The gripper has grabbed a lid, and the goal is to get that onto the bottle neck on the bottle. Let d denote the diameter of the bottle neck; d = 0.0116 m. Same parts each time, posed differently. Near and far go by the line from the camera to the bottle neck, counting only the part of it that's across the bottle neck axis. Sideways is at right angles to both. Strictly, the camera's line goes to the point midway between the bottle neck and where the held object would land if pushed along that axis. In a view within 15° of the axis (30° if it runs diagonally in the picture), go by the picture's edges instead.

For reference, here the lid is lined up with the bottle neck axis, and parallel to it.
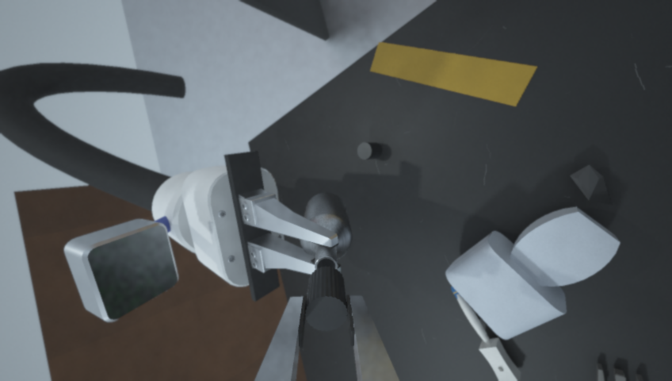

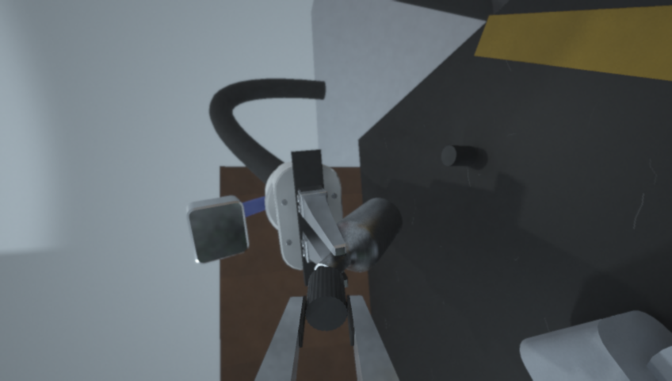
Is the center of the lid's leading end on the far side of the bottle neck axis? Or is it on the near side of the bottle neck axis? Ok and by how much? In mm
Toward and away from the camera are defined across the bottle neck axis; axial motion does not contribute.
near side, 3.8 mm
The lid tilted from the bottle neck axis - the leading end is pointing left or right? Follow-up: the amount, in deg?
left, 25°
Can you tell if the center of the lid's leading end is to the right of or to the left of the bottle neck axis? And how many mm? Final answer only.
right, 3.1 mm
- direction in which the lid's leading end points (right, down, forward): [-0.04, -0.27, 0.96]

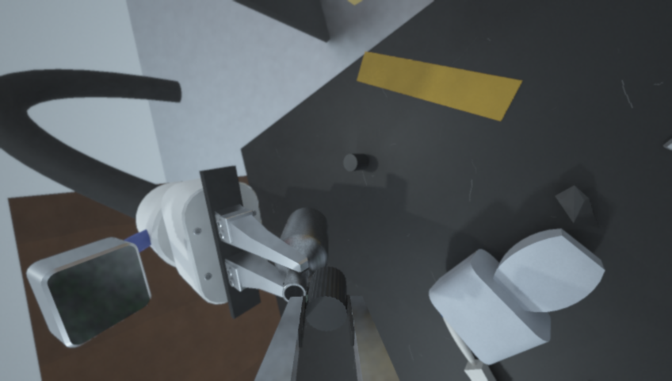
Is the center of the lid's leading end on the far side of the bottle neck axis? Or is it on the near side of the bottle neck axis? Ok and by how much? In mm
near side, 11.6 mm
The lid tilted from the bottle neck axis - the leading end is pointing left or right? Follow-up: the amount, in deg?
right, 3°
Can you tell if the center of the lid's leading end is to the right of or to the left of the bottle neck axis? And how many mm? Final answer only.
right, 15.5 mm
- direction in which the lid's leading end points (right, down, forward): [0.02, -0.27, 0.96]
